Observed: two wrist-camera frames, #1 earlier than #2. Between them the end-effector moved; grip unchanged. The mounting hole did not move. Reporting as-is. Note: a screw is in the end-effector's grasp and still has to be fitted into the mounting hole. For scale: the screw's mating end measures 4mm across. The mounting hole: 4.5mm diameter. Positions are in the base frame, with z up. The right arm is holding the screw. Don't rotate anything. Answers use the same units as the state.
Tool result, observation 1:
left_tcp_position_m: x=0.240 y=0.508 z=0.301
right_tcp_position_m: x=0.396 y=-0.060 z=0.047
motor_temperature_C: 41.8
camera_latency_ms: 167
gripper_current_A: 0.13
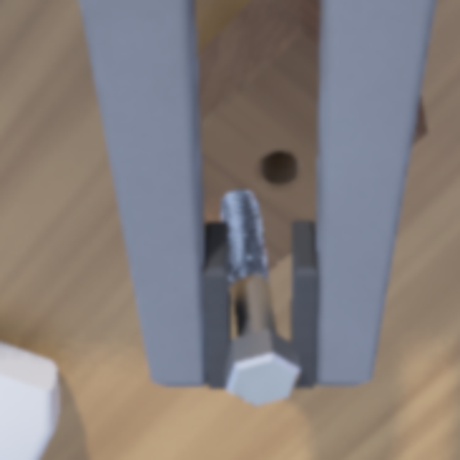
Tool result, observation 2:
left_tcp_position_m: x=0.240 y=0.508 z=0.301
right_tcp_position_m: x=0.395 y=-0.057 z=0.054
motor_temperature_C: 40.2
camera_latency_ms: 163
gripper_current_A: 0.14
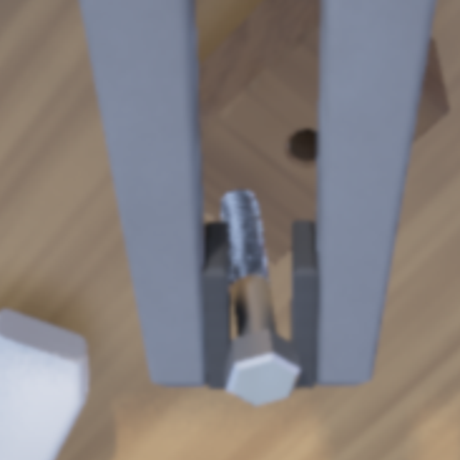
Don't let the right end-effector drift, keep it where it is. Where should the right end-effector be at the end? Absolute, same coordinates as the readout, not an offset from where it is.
x=0.395 y=-0.057 z=0.054

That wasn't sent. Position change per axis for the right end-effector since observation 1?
x=-0.001 y=0.003 z=0.007
